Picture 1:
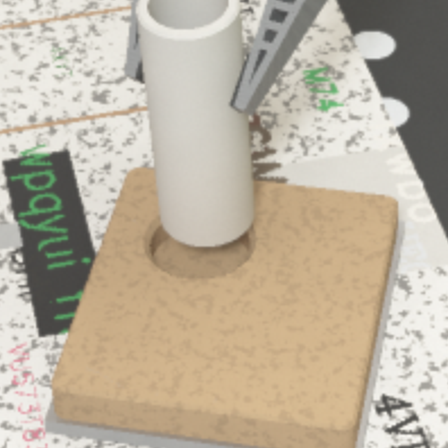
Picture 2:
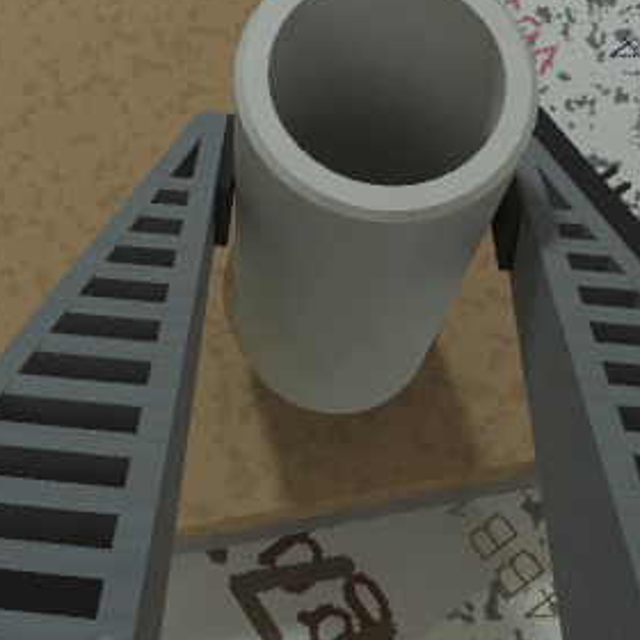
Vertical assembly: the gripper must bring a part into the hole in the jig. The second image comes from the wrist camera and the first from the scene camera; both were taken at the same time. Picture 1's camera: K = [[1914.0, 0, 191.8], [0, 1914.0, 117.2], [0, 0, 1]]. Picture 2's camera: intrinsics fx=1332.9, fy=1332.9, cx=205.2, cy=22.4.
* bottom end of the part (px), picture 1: (207, 212)
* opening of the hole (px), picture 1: (199, 239)
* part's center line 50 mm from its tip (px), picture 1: (196, 94)
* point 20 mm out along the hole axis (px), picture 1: (197, 192)
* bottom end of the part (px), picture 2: (333, 314)
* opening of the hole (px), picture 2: (334, 290)
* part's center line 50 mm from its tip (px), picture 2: (358, 200)
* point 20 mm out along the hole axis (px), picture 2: (340, 257)
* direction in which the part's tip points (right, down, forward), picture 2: [0.02, 0.47, 0.88]
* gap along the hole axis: 7.2 mm
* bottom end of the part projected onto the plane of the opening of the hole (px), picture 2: (331, 324)
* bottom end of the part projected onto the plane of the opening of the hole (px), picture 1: (208, 229)
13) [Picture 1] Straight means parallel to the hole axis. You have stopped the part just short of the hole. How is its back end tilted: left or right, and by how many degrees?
Left, 2°
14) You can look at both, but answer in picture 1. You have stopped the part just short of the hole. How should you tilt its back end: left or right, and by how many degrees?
Right, 2°
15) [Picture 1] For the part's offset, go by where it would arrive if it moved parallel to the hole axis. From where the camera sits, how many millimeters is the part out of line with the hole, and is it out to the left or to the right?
2.8 mm, to the right
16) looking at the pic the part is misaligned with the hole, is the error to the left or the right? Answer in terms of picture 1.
to the right
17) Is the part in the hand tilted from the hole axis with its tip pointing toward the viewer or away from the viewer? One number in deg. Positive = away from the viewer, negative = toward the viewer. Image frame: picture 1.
3
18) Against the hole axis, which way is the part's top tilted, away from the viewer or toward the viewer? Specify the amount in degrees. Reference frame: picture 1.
toward, 3°
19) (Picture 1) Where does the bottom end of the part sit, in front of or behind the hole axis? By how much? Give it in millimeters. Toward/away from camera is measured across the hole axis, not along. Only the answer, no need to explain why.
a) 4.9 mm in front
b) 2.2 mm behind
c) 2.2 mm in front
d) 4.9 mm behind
d
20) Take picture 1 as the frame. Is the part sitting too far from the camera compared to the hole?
Yes
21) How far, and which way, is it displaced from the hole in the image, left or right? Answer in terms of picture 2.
0.6 mm left
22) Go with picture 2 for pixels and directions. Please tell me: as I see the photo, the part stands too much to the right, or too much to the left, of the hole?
Too much to the left
